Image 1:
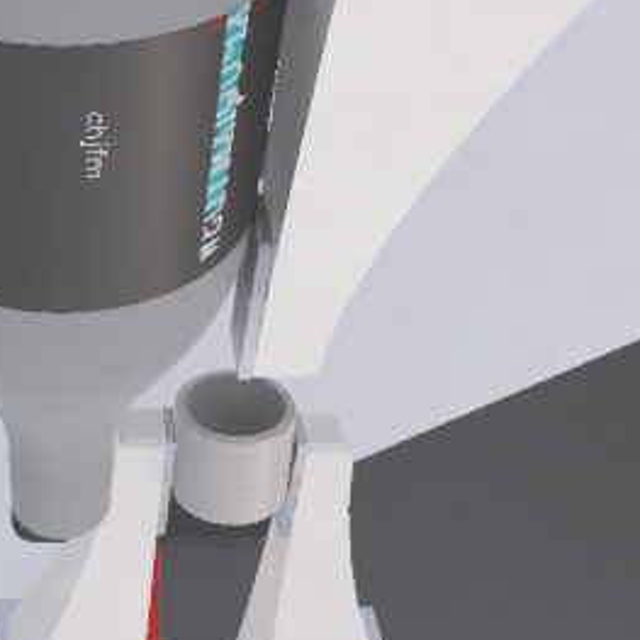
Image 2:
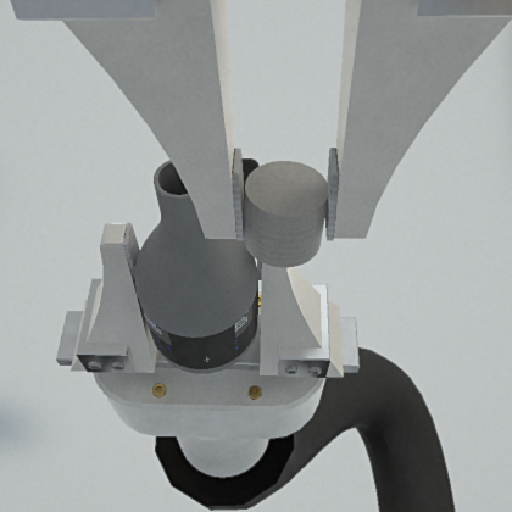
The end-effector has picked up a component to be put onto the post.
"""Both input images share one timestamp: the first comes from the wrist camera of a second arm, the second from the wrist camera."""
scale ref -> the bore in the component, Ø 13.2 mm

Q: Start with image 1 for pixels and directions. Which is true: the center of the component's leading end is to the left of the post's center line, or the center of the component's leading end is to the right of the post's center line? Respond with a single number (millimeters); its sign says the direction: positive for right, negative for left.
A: 21

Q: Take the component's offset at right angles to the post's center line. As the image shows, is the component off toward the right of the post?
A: Yes

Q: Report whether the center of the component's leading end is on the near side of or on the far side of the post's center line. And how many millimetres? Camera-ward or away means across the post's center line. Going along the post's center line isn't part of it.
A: Far side, 20 mm

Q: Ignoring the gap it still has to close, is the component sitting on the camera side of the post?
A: No

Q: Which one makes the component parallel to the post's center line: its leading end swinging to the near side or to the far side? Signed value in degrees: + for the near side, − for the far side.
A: 10

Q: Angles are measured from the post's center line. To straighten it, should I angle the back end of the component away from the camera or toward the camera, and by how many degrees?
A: Away from the camera, 10 degrees
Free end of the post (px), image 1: (60, 499)
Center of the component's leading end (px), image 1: (235, 404)
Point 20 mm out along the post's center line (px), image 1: (60, 590)
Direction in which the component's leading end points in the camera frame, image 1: [-0.02, -0.79, -0.61]
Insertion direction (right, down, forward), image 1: [0.00, -0.67, -0.74]
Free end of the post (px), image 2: (180, 177)
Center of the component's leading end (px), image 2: (282, 239)
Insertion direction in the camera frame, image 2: [-0.02, 0.55, 0.84]
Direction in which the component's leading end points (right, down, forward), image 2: [-0.05, 0.69, 0.73]
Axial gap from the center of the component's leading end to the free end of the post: 1 mm
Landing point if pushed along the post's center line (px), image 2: (282, 243)
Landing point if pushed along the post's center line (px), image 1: (236, 396)
